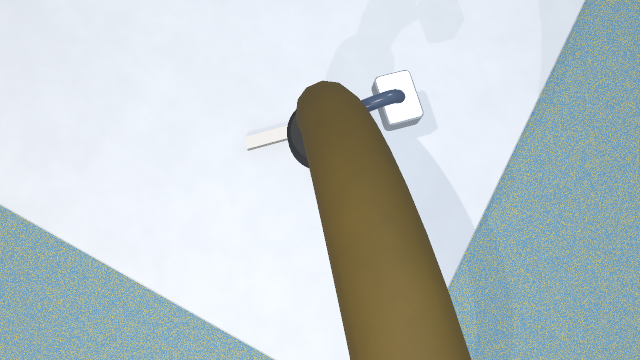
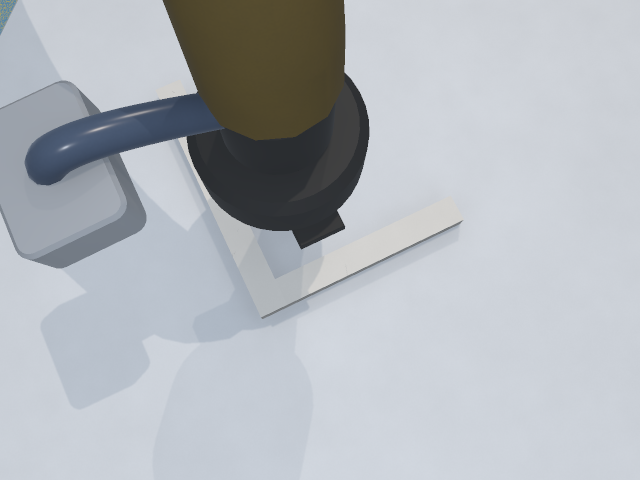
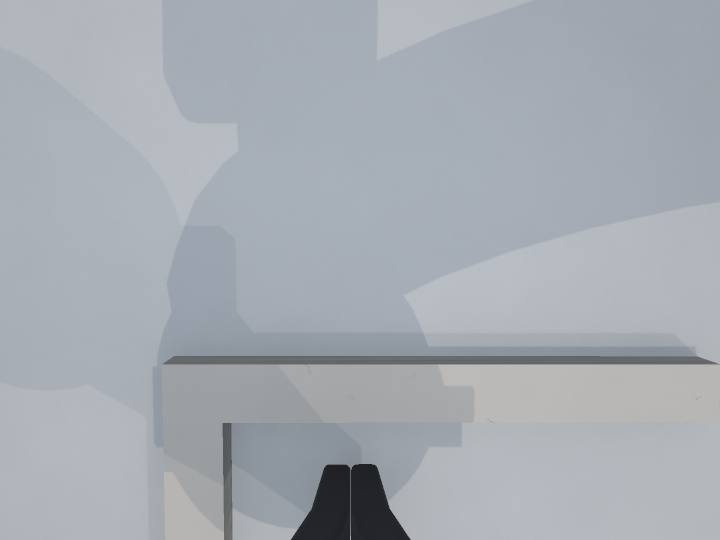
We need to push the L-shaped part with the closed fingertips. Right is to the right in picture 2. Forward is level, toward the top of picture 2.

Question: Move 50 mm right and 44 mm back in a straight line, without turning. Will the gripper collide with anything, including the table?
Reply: Yes.
